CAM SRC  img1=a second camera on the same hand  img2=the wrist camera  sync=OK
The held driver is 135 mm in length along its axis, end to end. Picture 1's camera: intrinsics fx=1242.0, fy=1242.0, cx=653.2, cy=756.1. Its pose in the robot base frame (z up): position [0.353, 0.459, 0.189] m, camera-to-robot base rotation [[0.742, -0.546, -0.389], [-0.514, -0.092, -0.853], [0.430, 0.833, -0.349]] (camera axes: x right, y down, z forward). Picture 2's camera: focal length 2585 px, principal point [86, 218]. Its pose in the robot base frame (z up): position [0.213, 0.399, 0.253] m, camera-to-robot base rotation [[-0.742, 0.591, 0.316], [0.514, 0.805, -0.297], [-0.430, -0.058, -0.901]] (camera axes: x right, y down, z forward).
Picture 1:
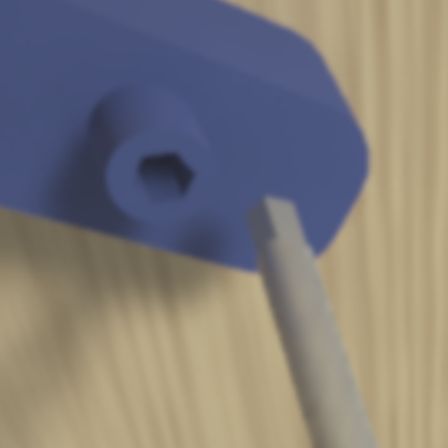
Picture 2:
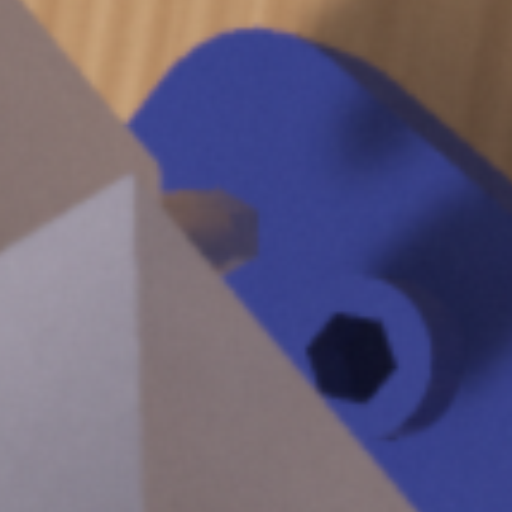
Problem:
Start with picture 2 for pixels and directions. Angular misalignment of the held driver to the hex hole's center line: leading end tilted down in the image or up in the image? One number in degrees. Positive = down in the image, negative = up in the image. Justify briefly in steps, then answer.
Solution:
Leading end at [221, 232]
10 mm back along its center line: [189, 236]
If it were straight, that would be at [179, 226]
The difference has a component of 8.8 px down in the image
At about 11.02 px/mm, that's 8.8 / 11.02 = 0.8 mm
Its back end leans asin(0.8 / 10) = 5° that way, so its leading end points up in the image
=> -5

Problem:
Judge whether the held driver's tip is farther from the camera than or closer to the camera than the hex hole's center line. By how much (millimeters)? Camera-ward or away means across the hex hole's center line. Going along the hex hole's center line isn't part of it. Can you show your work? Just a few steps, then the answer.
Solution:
Picture 2: leading end at [221, 232], hex hole at [350, 358]
Picture 1: leading end at [271, 218], hex hole at [163, 178]
Let g be the gap along the axis, d the offset away from picture 2's camera, and s the offset downward in picture 2
s ≈ -10.6 mm
In picture 2 it looks 12.2 mm out along the axis: 0.34 g + 0.94 d + 0.06 s = 12.2
In picture 1 it looks 9.5 mm out along the axis: 0.63 g + 0.07 d - 0.77 s = 9.5
Solving: g = 0.6 mm, d = 13.4 mm
=> Farther, 13.4 mm

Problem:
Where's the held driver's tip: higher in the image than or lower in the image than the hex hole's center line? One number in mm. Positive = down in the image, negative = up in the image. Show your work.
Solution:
Leading end at [221, 232], hex hole at [350, 358]
Gap along the axis ≈ 0.6 mm
Pushed straight in, it lands at [224, 233]
Its miss has a component of 113.8 px up in the image
Scale that way ≈ 10.72 px/mm
Offset = 113.8 / 10.72 = 10.6 mm
=> -10.6

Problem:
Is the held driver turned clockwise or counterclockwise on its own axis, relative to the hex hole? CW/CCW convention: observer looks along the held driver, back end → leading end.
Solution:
Clockwise

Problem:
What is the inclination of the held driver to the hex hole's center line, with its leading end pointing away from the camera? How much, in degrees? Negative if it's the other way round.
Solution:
6
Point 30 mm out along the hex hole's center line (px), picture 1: [228, 328]
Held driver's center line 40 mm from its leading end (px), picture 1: [330, 402]
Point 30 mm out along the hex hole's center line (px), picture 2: [225, 354]
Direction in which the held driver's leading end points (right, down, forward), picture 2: [0.34, -0.03, 0.94]
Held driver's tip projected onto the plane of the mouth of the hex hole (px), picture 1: [270, 215]
